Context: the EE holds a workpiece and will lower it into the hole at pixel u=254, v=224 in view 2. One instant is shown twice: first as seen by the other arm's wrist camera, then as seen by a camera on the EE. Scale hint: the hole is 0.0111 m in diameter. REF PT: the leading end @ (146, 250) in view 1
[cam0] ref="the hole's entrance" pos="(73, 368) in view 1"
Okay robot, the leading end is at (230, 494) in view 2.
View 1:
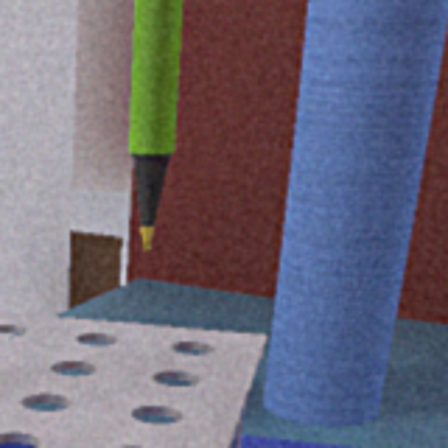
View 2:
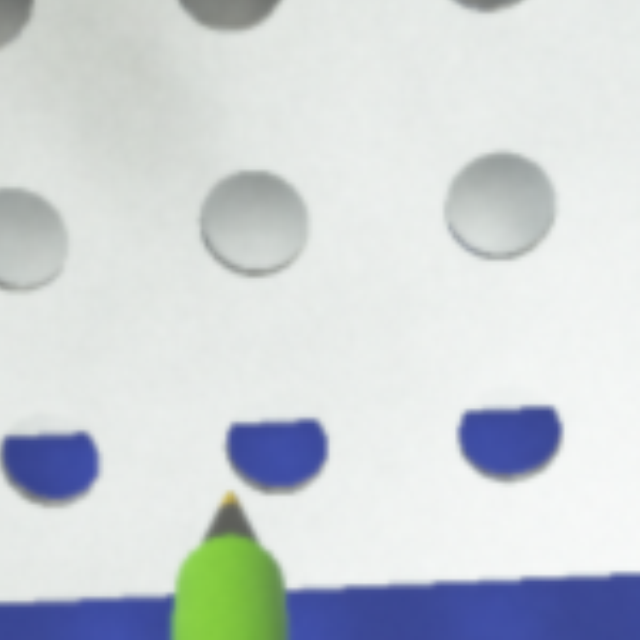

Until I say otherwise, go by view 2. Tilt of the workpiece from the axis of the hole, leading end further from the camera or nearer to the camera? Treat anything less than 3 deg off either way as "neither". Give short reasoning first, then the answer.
If it were straight, the workpiece would be seen about 27° from end-on
It's seen about 23° from end-on
Its rear end leans 27 - 23 = 4° nearer to the camera, so its leading end points further from the camera
Answer: Further

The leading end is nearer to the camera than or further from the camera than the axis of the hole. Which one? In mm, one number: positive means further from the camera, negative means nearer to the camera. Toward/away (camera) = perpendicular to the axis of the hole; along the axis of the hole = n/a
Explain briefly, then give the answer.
View 2: leading end at (230, 494), hole at (254, 224)
View 1: leading end at (146, 250), hole at (73, 368)
Let g be the gap along the axis, d the offset away from view 2's camera, and s the offset to the right in view 2
s ≈ 3.4 mm
In view 2 it looks 24.4 mm out along the axis: 0.35 g + 0.94 d - 0.02 s = 24.4
In view 1 it looks 25.8 mm out along the axis: 0.95 g - 0.16 d + 0.27 s = 25.8
Solving: g = 28.8 mm, d = 15.3 mm
Answer: 15.3

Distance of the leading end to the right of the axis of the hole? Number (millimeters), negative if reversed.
3.4

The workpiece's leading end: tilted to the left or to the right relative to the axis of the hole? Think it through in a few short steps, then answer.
Leading end at (230, 494)
20 mm back along its center line: (230, 587)
If it were straight, that would be at (209, 596)
The difference has a component of 18.6 px to the right
At about 11.55 px/mm, that's 18.6 / 11.55 = 1.6 mm
Its rear end leans asin(1.6 / 20) = 5° that way, so its leading end points to the left
Answer: Left
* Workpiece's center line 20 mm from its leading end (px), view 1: (151, 151)
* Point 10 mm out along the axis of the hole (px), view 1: (75, 326)
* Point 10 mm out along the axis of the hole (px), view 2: (245, 260)
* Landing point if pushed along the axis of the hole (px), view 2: (255, 371)
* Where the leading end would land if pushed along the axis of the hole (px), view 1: (138, 376)

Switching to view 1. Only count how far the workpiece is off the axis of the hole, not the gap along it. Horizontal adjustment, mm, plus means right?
-15.1 mm

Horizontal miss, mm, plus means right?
15.1 mm
